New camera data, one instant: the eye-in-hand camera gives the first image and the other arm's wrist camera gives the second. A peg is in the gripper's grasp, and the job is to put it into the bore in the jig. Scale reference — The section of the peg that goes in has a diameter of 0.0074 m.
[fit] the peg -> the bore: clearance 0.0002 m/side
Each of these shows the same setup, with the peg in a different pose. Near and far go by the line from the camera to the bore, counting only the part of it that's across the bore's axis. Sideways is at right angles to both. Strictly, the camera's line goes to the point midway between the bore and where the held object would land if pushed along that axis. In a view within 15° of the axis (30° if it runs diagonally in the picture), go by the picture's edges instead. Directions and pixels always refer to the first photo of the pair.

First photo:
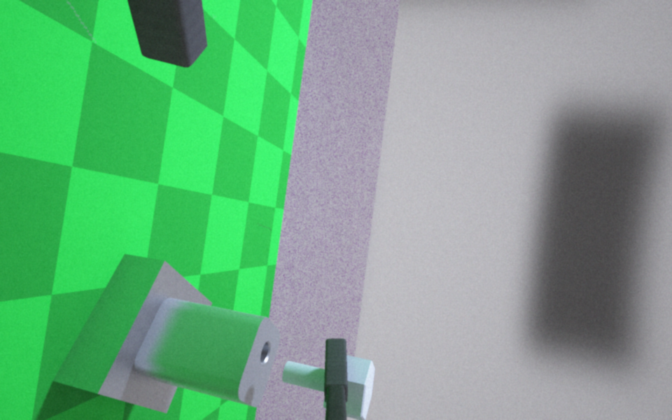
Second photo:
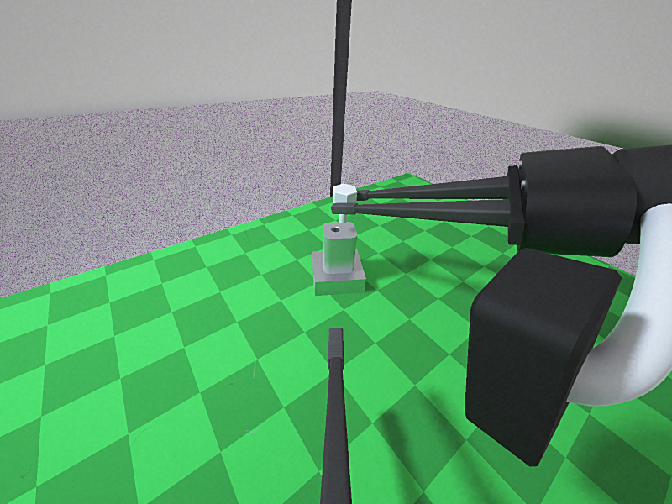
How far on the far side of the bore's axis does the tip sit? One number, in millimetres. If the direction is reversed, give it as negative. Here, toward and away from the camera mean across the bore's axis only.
-5.3

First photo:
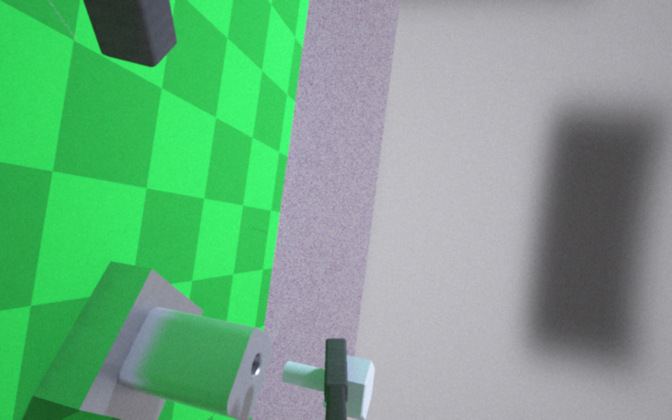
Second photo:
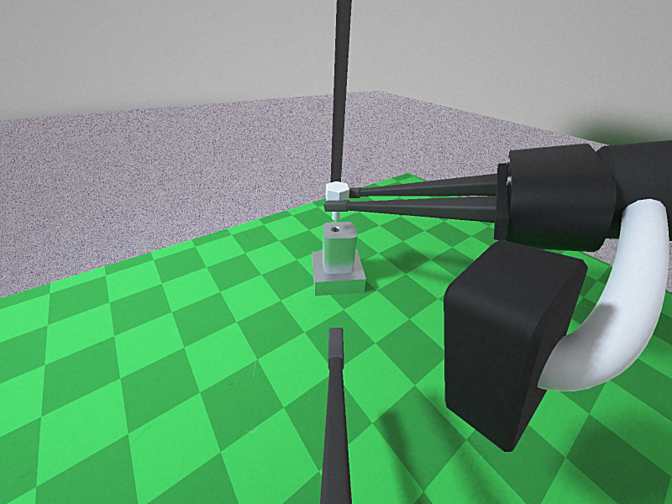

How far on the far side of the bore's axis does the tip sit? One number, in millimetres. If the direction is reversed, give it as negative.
0.0

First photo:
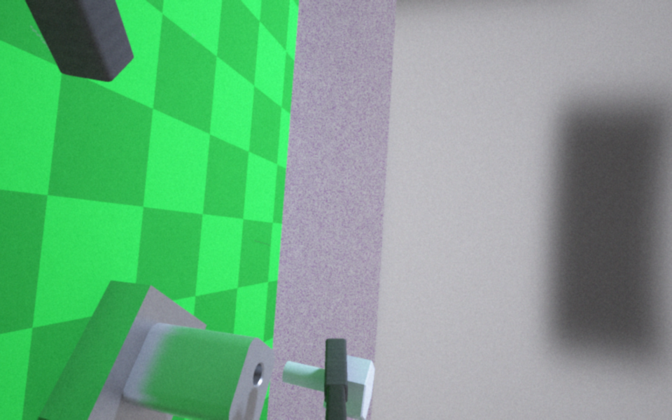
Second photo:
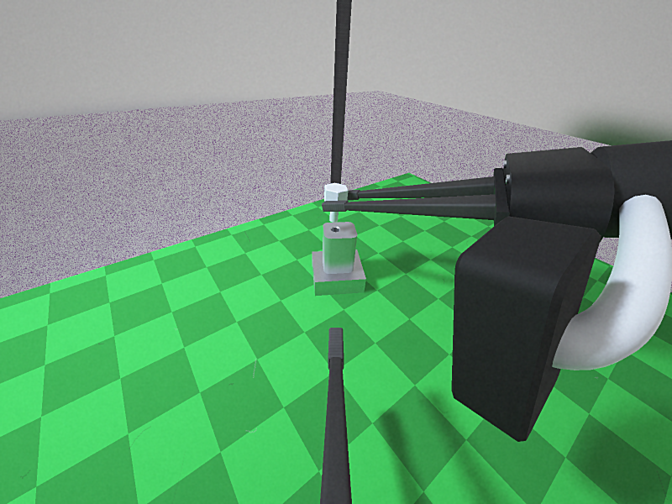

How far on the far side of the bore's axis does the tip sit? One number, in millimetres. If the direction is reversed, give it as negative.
-1.5

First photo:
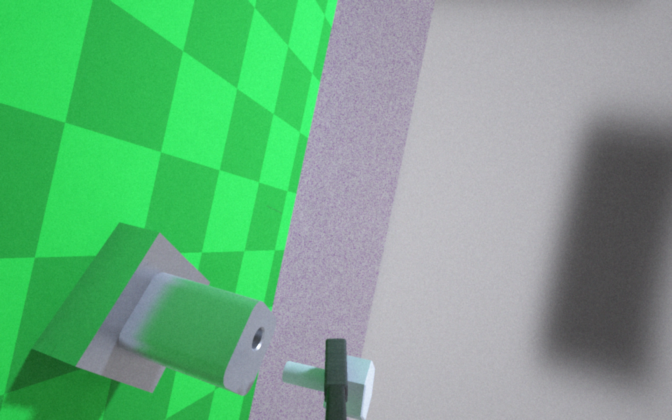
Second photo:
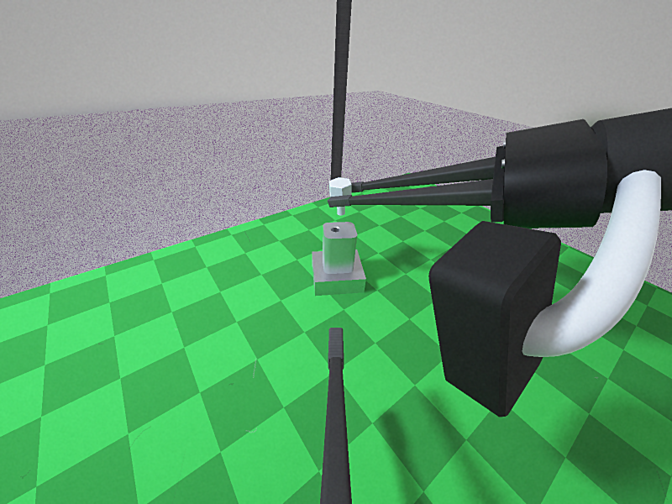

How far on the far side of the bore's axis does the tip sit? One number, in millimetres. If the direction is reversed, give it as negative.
8.5
